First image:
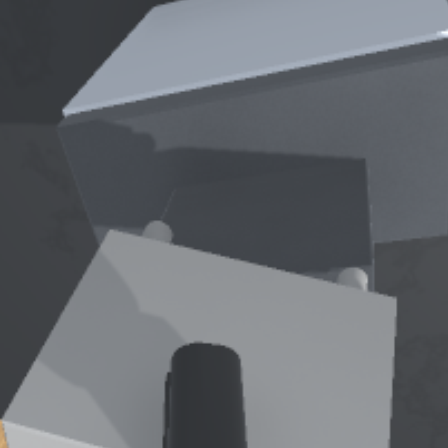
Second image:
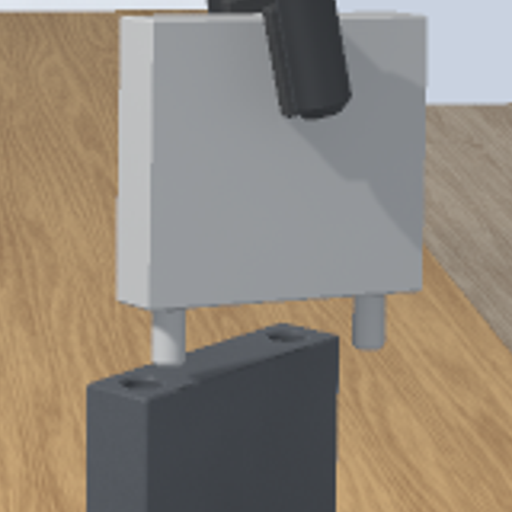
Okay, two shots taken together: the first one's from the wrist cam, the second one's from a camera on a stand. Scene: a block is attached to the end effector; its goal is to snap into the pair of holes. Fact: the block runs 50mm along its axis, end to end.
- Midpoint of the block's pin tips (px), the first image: x=255, y=253
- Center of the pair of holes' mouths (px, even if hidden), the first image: x=249, y=306
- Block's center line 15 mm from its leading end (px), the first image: x=238, y=309
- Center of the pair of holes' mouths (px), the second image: x=217, y=358
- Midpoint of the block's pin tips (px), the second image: x=270, y=356
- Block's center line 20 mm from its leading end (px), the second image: x=272, y=221
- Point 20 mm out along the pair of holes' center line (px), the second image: x=219, y=229
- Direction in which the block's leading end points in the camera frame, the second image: [-0.02, 1.00, 0.08]
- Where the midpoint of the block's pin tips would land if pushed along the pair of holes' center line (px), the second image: x=269, y=379
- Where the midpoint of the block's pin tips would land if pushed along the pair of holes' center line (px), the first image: x=257, y=243
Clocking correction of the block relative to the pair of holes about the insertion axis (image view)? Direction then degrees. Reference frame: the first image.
CCW 20 deg
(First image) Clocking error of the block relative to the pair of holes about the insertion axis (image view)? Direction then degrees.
CW 20 deg
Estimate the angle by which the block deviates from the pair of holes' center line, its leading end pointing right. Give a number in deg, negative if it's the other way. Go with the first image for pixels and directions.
4
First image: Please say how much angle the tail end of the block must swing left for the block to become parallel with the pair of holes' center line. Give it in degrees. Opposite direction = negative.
-4
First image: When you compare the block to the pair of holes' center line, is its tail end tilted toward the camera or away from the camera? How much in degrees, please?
5° away
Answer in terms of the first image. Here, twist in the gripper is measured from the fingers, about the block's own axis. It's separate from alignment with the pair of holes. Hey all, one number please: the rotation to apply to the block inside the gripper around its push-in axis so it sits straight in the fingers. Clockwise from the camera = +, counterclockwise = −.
3°
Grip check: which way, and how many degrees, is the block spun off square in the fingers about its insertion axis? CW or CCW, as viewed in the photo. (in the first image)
CCW 3°
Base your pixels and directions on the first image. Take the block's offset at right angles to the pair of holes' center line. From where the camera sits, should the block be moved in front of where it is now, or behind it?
behind
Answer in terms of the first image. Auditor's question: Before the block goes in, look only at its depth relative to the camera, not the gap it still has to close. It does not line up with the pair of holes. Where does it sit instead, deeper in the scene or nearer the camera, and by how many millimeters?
Nearer the camera, 13 mm
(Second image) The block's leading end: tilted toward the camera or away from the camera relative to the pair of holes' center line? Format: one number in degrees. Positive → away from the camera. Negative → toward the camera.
-6
